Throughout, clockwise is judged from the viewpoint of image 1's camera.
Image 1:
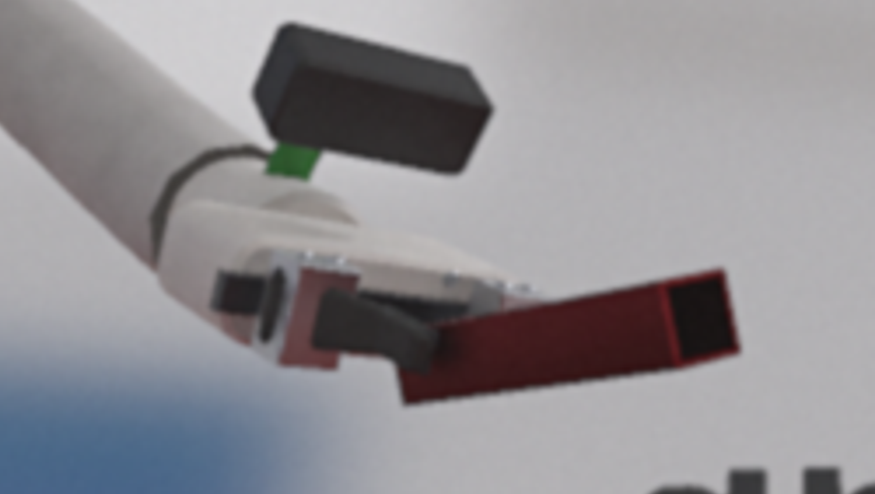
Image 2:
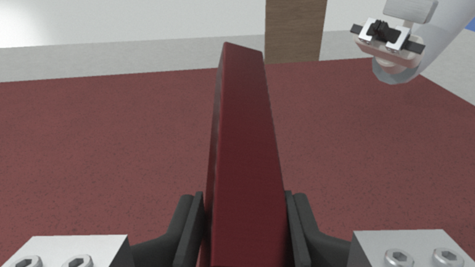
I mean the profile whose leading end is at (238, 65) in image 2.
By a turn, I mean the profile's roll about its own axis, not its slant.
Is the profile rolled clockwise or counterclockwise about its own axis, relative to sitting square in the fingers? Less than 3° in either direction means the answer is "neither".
Counterclockwise

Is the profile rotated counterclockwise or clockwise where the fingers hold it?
Counterclockwise
